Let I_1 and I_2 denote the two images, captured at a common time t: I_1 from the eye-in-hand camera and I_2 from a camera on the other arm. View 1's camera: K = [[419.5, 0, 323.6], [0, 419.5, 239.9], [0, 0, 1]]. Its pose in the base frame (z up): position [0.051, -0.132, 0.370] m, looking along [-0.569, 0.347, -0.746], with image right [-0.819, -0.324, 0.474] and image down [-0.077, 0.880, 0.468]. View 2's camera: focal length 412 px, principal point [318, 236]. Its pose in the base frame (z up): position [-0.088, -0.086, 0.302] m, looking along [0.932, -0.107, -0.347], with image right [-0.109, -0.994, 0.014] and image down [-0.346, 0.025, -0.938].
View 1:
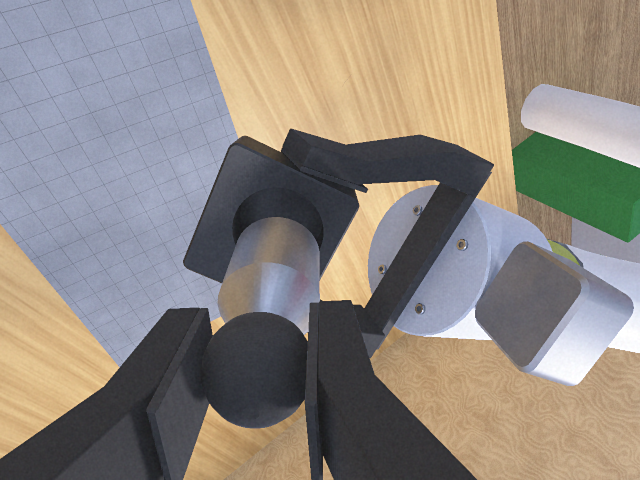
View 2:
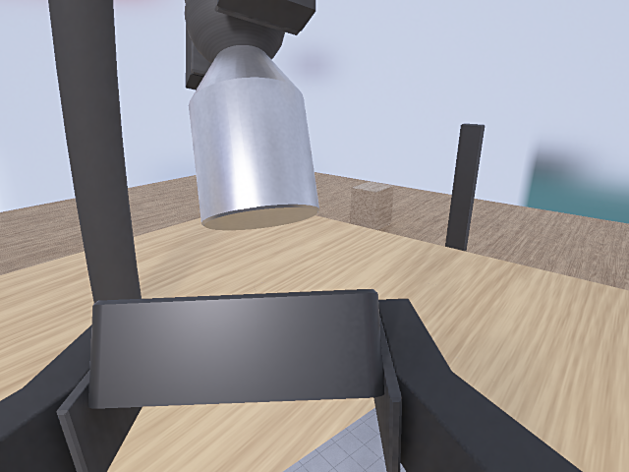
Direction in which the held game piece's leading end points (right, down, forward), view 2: [0.14, 0.98, -0.11]
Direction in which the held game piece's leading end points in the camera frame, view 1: [-0.01, -0.47, 0.88]
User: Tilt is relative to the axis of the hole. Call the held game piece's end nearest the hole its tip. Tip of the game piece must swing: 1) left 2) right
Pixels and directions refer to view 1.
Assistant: 2
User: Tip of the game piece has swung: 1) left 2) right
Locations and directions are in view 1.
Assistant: 1
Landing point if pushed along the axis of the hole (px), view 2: [263, 295]
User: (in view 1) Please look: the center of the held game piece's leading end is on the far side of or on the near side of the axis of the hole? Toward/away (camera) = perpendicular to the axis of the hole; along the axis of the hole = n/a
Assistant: Far side
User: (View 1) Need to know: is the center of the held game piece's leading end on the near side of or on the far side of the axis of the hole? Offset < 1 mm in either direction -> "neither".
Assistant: neither
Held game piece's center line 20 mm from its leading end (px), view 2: [250, 126]
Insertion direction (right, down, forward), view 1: [-0.01, -0.37, 0.93]
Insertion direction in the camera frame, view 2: [0.04, 0.99, -0.16]
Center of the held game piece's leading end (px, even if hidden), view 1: [277, 254]
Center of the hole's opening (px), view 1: [278, 232]
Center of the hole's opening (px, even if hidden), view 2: [266, 296]
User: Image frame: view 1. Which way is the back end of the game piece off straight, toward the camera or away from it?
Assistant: Away from the camera, by 6°.
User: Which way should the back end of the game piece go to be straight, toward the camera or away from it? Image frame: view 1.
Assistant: Toward the camera, by 6°.
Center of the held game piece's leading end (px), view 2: [262, 220]
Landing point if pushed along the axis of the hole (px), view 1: [282, 235]
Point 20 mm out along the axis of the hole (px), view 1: [271, 257]
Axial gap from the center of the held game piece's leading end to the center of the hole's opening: 15.3 mm
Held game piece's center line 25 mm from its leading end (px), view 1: [268, 307]
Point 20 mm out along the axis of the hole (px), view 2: [264, 199]
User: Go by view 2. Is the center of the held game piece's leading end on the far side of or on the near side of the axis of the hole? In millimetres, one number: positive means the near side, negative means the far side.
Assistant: 1.6
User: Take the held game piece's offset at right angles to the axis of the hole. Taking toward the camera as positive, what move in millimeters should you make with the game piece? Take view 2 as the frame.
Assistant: -1.6 mm
